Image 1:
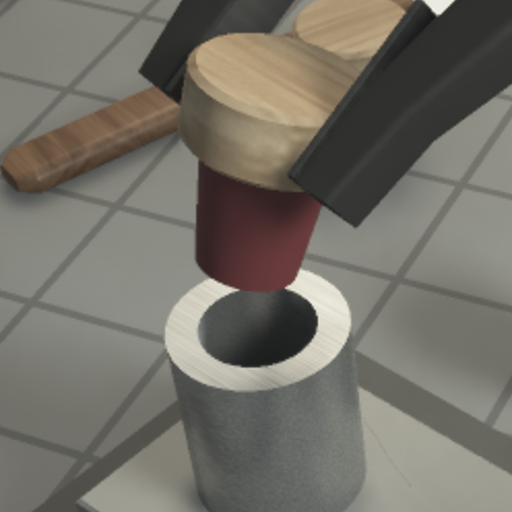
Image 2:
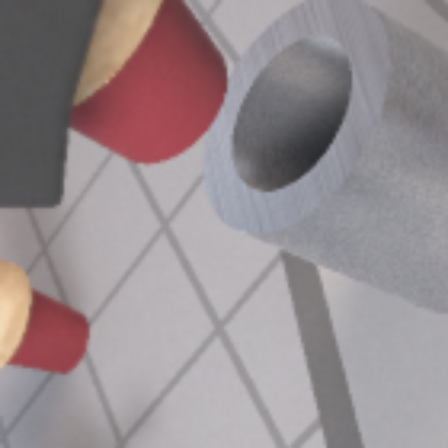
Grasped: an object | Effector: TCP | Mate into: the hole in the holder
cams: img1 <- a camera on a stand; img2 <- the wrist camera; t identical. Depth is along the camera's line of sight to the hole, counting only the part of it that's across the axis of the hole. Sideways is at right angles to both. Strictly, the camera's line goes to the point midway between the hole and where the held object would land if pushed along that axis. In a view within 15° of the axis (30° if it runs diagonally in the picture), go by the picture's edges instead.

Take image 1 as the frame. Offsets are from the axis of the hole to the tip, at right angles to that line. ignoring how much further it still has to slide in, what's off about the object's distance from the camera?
it's too close

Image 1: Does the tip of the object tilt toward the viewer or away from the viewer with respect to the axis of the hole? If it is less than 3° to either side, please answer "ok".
Toward

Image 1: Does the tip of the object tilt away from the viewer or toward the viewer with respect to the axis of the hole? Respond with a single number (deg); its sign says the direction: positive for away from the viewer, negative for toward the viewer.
-7

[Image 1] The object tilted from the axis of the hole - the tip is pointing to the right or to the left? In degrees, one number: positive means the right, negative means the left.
-17
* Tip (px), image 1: (246, 262)
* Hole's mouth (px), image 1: (257, 325)
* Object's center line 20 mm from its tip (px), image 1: (270, 142)
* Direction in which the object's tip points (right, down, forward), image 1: [-0.24, 0.77, 0.59]
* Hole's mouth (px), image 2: (288, 114)
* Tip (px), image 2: (165, 99)
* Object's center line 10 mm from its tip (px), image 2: (114, 54)
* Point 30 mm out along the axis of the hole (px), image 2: (79, 9)
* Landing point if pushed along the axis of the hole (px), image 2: (275, 151)
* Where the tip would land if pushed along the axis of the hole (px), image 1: (259, 345)

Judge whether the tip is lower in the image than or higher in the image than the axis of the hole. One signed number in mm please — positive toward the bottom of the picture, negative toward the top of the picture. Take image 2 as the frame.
4
